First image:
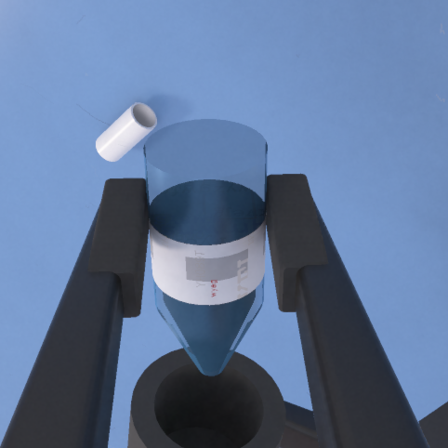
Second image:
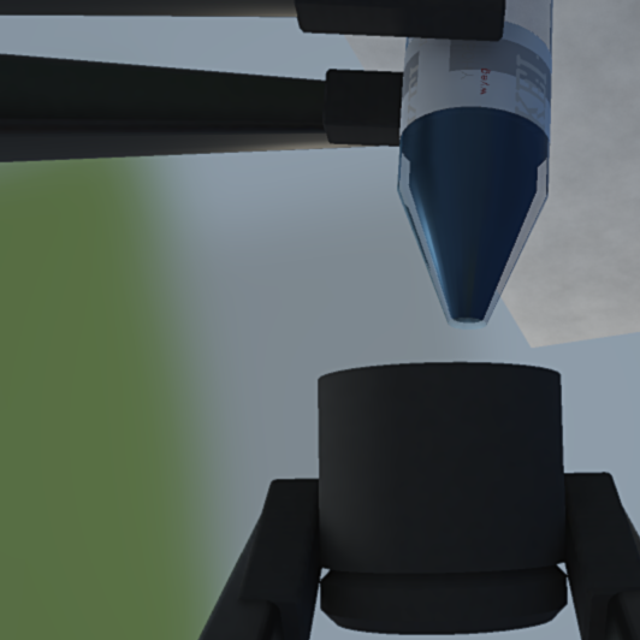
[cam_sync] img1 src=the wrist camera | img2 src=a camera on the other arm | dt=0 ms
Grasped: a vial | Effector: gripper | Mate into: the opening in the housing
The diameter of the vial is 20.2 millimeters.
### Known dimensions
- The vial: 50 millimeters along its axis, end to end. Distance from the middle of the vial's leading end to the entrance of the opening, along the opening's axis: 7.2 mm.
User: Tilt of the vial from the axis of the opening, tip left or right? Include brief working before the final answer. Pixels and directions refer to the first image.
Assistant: Tip at (211, 366)
30 mm back along its center line: (208, 243)
If it were straight, that would be at (230, 251)
The difference has a component of 23.7 px left
At about 5.7 px/mm, that's 23.7 / 5.7 = 4.2 mm
Its tail end leans asin(4.2 / 30) = 8° that way, so its tip points right
=> right
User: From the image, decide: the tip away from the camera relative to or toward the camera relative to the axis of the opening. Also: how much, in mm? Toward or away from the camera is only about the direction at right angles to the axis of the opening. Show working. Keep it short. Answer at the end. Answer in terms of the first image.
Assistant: The first image: tip at (211, 366), opening at (209, 405)
The second image: tip at (467, 323), opening at (439, 379)
Let g be the gap along the axis, d the offset away from the first image's camera, and s the offset to the right in the first image
s ≈ -0.9 mm
In the first image it looks 7.3 mm out along the axis: 0.61 g + 0.79 d = 7.3
In the second image it looks 7.1 mm out along the axis: 0.99 g + 0.02 d + 0.12 s = 7.1
Solving: g = 7.2 mm, d = 3.7 mm
=> 3.7 mm away
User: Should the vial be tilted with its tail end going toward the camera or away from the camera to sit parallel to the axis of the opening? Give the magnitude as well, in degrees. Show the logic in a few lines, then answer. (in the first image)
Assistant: If it were straight, the vial would be seen about 41° from end-on
It's seen about 44° from end-on
Its tail end leans 44 - 41 = 3° away from the camera, so its tip points toward the camera
=> 3 degrees toward
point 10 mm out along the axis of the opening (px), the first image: (215, 372)
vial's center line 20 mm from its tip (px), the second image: (473, 180)
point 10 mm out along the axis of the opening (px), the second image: (438, 302)
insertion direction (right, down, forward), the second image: [0.02, 1.00, -0.07]
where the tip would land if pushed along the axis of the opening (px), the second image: (468, 379)
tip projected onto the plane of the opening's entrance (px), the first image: (207, 390)
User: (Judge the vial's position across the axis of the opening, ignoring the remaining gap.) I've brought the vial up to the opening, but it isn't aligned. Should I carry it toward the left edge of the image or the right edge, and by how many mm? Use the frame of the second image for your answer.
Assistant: The left edge, 3.7 mm
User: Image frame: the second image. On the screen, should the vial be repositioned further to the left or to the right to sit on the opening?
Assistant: It should be repositioned further to the left.
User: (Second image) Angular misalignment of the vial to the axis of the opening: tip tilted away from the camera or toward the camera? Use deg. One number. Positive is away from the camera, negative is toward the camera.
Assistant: -8
